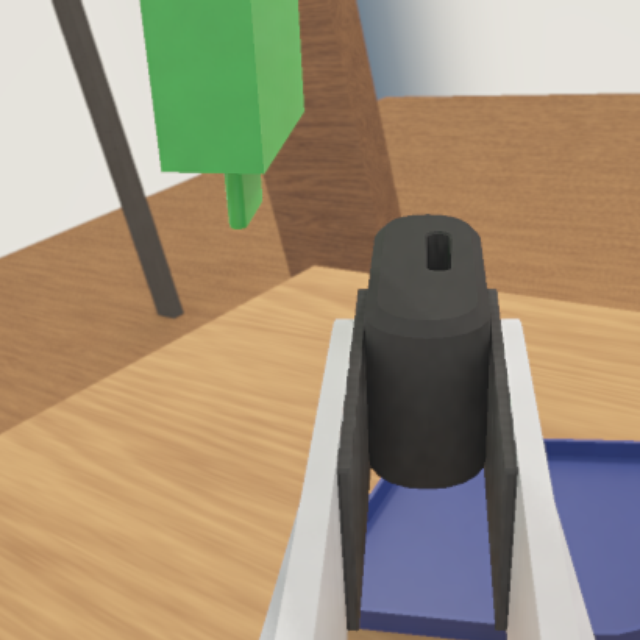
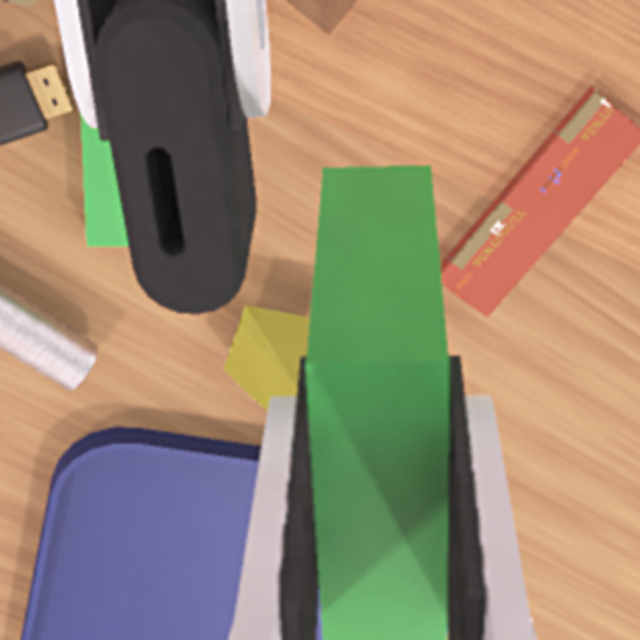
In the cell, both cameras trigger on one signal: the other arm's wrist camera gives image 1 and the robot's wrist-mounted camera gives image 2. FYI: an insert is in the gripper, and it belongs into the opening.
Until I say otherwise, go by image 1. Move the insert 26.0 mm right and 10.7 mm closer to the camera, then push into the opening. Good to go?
No. Roll the insert 2 deg counterclockwise, as seen from its rear end. Then make that move, and push it straight in.
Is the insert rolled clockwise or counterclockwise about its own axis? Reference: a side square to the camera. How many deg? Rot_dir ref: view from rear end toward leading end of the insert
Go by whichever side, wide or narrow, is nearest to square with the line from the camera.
13 deg clockwise
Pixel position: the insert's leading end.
x=246, y=213
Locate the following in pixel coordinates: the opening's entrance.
x=438, y=250
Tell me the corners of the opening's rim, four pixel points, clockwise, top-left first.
x=426, y=232, x=449, y=232, x=451, y=269, x=426, y=269
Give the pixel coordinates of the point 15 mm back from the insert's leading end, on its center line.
x=237, y=105
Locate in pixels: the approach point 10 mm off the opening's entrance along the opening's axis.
x=439, y=177
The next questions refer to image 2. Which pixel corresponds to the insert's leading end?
x=379, y=258
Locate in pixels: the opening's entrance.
x=165, y=203
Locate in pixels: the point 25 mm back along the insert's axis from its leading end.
x=380, y=352
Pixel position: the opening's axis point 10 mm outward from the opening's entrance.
x=155, y=236
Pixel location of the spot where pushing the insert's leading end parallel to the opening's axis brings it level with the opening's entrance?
x=379, y=251
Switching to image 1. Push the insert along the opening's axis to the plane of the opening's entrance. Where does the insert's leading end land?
x=248, y=229
